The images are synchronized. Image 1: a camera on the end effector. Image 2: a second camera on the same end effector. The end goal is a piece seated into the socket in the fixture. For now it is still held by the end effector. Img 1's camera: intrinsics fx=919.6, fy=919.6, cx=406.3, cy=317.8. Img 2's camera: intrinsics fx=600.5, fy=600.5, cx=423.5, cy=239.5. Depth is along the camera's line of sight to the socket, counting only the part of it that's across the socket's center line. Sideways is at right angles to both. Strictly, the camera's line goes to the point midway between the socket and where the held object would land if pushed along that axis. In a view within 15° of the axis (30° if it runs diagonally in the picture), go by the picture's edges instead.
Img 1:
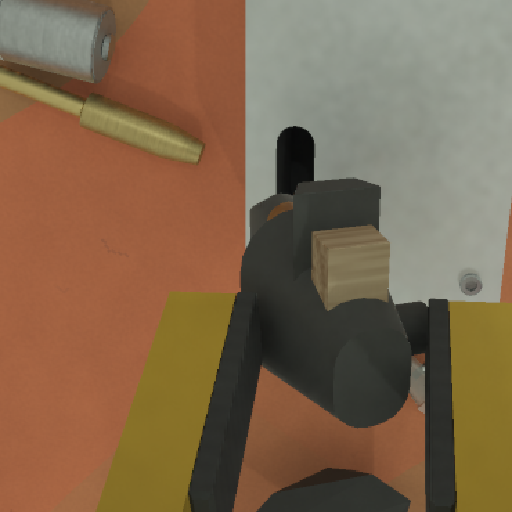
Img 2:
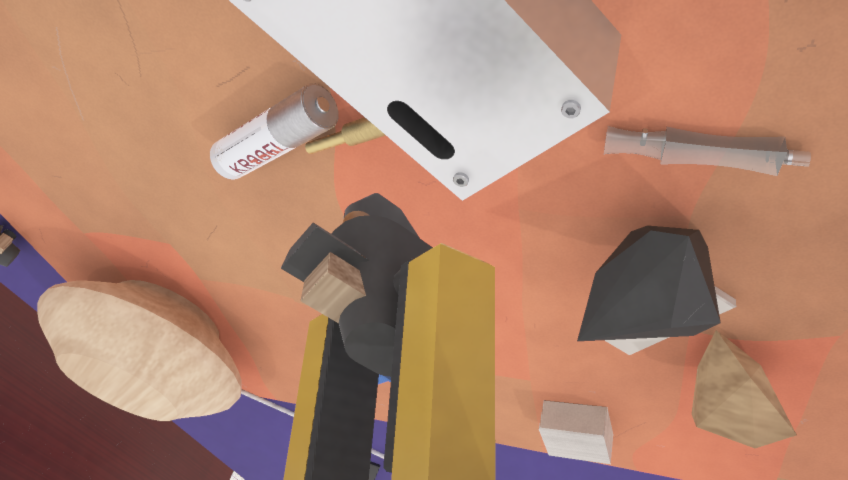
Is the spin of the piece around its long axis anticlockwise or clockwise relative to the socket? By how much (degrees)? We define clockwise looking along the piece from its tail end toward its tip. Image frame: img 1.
Anticlockwise, 2°
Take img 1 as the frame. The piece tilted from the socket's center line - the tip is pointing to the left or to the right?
Left
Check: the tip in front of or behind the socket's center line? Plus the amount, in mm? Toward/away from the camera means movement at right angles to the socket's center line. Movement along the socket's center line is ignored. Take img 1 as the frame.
Behind, 2.0 mm
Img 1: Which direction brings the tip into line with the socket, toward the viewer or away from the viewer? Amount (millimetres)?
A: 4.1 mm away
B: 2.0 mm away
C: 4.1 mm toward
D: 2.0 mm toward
D
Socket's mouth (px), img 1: (294, 184)
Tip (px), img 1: (258, 229)
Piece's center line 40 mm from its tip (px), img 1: (356, 358)
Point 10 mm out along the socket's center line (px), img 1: (287, 200)
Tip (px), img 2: (386, 204)
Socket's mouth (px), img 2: (421, 131)
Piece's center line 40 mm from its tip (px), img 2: (384, 329)
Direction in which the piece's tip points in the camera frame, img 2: [-0.04, -0.55, 0.83]
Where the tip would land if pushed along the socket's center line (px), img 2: (416, 139)
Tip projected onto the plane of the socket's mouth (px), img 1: (277, 188)
